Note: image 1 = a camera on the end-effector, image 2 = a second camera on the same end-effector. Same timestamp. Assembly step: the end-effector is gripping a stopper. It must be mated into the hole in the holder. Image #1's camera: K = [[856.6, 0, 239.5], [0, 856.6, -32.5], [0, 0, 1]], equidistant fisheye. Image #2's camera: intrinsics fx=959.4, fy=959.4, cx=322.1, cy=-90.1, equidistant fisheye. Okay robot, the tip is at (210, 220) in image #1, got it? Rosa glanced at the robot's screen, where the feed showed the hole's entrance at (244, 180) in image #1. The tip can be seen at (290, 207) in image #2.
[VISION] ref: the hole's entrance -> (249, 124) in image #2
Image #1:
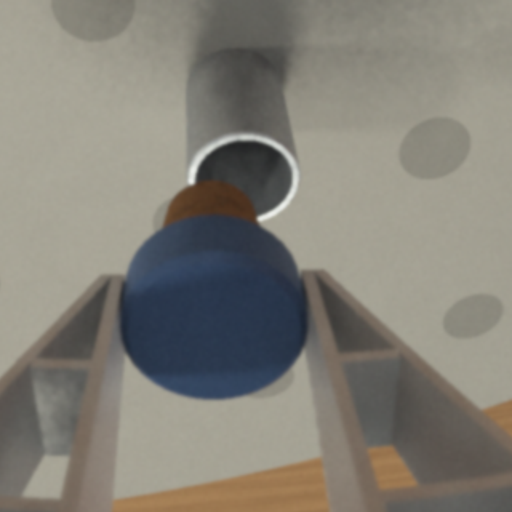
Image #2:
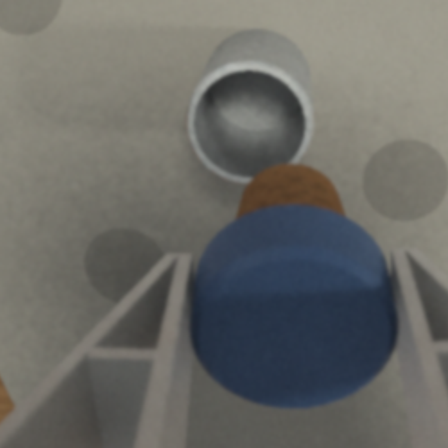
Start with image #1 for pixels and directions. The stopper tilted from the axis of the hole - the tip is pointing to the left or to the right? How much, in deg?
0°

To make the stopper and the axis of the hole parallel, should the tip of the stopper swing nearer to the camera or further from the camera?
Nearer

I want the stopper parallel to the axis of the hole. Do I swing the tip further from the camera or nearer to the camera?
Nearer

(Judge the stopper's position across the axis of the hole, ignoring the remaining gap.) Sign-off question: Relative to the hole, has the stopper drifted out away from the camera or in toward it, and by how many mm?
In toward the camera, 7.0 mm

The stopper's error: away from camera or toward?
Toward the camera.

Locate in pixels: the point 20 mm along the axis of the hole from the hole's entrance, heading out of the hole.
(252, 255)

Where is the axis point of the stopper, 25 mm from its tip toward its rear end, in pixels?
(213, 315)

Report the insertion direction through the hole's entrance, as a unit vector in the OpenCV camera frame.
[-0.06, -0.36, 0.93]

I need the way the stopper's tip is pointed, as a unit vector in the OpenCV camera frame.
[-0.04, -0.20, 0.98]

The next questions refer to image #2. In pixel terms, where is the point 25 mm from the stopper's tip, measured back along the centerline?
(293, 315)

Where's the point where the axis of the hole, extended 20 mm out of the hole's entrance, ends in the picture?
(242, 162)

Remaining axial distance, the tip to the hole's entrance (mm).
19.2 mm

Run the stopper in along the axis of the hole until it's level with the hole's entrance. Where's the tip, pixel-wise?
(291, 165)

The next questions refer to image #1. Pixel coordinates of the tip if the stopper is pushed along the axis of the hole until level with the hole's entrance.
(207, 149)

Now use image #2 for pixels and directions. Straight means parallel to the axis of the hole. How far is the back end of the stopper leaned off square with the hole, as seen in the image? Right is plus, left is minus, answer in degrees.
2°

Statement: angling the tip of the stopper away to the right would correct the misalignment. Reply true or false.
true
